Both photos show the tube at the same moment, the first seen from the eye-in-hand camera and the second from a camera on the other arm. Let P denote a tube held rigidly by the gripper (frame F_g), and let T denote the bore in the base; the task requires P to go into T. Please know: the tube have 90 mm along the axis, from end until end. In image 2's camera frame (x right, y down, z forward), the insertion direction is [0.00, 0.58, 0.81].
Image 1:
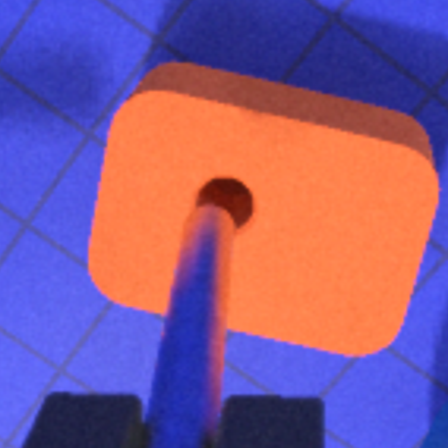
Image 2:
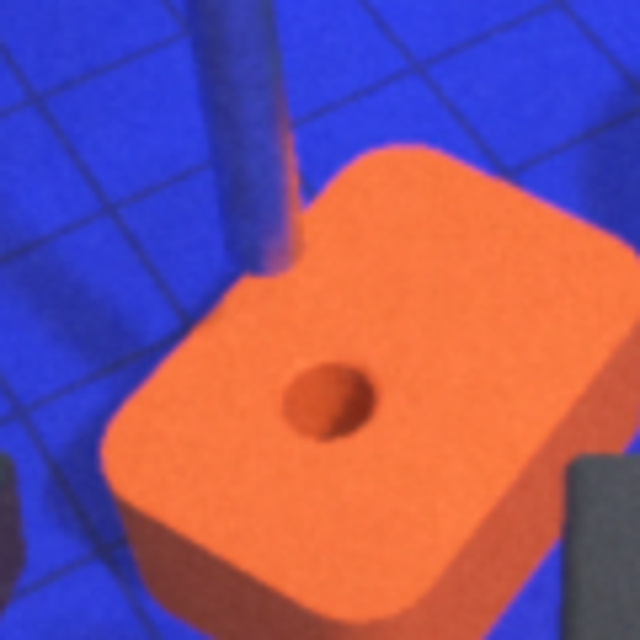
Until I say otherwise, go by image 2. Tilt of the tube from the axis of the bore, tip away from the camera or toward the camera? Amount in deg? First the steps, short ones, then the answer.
If it were straight, the tube would be seen about 40° from end-on
It's seen about 43° from end-on
Its tail end leans 43 - 40 = 3° away from the camera, so its tip points toward the camera
Final answer: 3° toward

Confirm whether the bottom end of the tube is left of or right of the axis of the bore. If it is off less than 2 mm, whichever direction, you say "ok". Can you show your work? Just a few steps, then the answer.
Tip at [265, 248], bore at [327, 396]
Gap along the axis ≈ 27.8 mm
Pushed straight in, it lands at [293, 384]
Its miss has a component of 32.0 px left
Scale that way ≈ 7.92 px/mm
Offset = 32.0 / 7.92 = 4.0 mm
Final answer: left

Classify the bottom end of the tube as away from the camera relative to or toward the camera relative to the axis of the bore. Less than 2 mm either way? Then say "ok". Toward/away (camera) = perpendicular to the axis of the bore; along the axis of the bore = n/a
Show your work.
Image 2: tip at [265, 248], bore at [327, 396]
Image 1: tip at [209, 229], bore at [224, 205]
Let g be the gap along the axis, d the offset away from image 2's camera, and s the offset to the right in image 2
s ≈ -4.0 mm
In image 2 it looks 18.3 mm out along the axis: 0.58 g + 0.81 d + 0.01 s = 18.3
In image 1 it looks 5.0 mm out along the axis: 0.34 g - 0.72 d + 0.6 s = 5.0
Solving: g = 27.7 mm, d = 2.8 mm
Final answer: away
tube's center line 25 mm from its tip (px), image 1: [201, 282]
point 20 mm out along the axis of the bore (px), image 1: [213, 240]
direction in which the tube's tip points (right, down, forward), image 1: [-0.06, -0.43, 0.90]
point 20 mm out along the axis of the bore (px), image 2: [310, 300]
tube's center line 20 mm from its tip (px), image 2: [247, 124]
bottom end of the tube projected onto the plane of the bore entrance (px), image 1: [225, 182]

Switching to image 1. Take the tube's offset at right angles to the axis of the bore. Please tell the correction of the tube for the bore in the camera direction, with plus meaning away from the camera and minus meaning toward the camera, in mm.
+4.7 mm
